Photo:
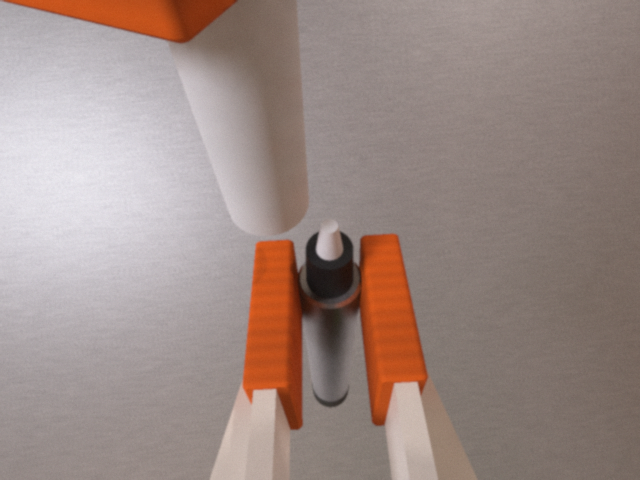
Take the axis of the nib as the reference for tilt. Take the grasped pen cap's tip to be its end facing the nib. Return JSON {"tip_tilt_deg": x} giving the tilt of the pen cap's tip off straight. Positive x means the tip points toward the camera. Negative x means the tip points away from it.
{"tip_tilt_deg": -3}

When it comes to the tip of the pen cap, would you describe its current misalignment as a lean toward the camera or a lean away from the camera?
Away

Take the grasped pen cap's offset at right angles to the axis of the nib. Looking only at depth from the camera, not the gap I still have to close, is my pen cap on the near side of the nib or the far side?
It's on the far side.

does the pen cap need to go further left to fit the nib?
no

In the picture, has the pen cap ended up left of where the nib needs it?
Yes
